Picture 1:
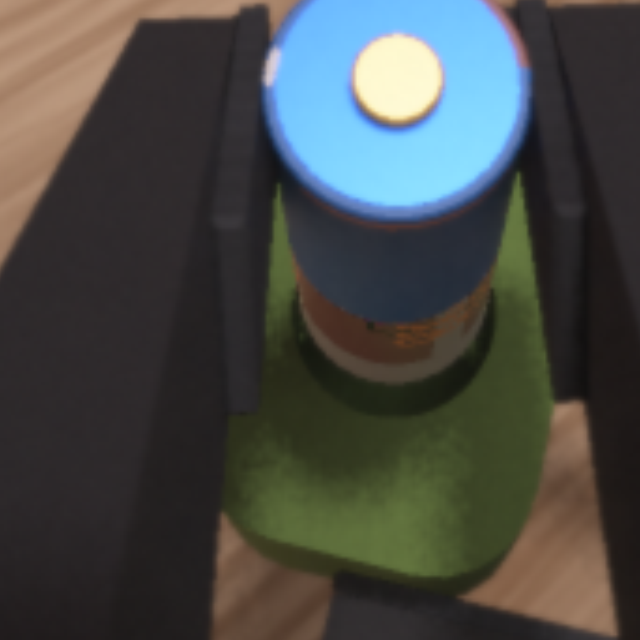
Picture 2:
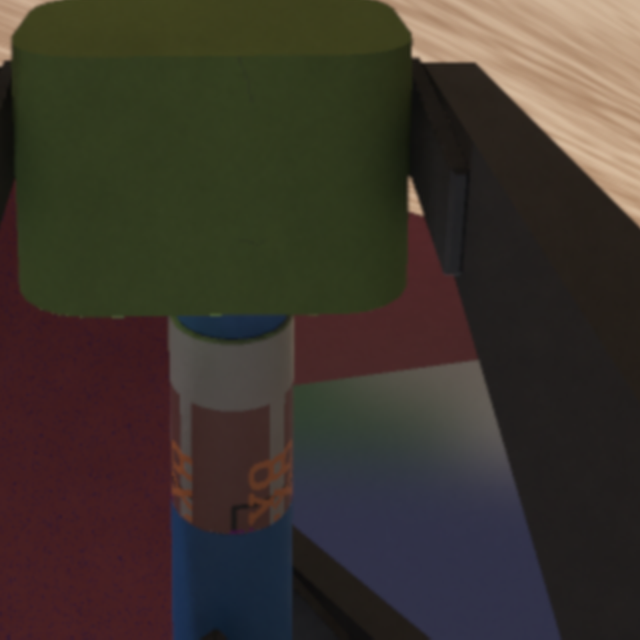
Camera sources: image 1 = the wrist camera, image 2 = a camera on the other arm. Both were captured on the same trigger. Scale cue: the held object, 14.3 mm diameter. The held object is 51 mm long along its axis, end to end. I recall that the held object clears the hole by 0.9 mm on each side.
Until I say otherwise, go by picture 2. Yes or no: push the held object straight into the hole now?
Yes. It's lined up and straight, so guide it straight in.
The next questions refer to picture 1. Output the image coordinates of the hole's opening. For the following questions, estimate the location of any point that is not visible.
(394, 311)
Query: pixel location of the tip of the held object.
(393, 285)
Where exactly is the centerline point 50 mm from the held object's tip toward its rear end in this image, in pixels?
(397, 84)
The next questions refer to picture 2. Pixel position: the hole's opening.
(236, 252)
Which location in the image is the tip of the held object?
(231, 307)
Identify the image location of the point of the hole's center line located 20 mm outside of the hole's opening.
(236, 414)
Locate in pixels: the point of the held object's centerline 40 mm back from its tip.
(232, 619)
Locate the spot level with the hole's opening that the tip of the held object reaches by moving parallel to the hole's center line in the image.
(231, 251)
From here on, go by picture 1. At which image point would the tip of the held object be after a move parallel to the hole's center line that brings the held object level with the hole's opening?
(394, 304)
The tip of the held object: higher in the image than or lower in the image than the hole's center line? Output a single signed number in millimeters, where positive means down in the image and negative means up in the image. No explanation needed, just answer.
-1
